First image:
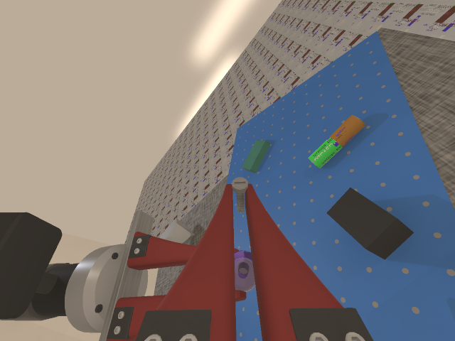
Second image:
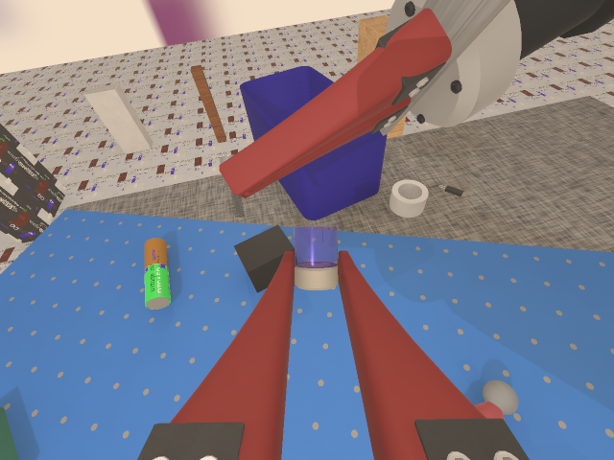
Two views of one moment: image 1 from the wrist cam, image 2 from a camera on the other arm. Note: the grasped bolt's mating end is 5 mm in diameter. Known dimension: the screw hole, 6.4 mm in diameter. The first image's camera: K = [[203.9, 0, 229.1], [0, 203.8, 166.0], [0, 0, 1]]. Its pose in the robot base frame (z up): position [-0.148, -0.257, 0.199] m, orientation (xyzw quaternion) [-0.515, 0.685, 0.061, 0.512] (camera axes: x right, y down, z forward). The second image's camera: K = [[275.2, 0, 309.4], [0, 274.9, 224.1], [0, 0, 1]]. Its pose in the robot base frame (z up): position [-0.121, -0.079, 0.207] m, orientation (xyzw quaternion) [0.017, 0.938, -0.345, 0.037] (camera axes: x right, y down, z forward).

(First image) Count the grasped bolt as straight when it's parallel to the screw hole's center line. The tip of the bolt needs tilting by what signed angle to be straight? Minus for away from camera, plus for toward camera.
-9°

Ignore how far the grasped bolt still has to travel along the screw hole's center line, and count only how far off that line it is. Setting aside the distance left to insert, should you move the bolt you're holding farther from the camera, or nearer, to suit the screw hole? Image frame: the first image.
Nearer

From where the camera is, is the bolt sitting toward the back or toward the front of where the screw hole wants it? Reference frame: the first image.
back

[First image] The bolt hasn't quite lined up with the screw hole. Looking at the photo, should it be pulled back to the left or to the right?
It should be pulled back to the right.

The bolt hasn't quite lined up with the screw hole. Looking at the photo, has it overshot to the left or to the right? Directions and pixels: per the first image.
It has overshot to the left.

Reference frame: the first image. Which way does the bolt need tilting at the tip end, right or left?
Left

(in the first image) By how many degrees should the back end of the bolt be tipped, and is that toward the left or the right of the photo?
3°, toward the right.

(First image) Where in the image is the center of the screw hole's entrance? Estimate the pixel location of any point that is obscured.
[243, 267]

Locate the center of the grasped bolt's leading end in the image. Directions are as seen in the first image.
[240, 210]

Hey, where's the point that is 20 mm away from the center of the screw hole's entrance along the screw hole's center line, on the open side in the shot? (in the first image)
[245, 259]

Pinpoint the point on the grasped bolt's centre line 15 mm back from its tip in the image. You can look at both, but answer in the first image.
[240, 196]

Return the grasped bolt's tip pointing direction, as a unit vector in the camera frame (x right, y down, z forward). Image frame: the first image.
[0.06, 0.72, 0.70]

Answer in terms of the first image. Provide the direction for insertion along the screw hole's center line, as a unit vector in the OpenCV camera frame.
[0.02, 0.60, 0.80]

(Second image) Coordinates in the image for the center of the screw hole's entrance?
[315, 226]

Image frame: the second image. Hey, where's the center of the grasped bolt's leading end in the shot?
[240, 218]

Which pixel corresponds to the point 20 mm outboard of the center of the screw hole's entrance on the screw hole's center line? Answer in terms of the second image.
[315, 183]

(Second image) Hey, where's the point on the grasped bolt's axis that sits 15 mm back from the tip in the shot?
[234, 186]

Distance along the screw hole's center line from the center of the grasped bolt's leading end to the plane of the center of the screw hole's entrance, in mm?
3.9 mm

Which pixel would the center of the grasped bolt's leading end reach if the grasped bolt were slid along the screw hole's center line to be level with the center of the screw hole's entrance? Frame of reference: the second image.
[240, 226]

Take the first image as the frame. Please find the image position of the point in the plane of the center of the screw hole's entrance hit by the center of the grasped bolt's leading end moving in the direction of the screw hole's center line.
[240, 212]
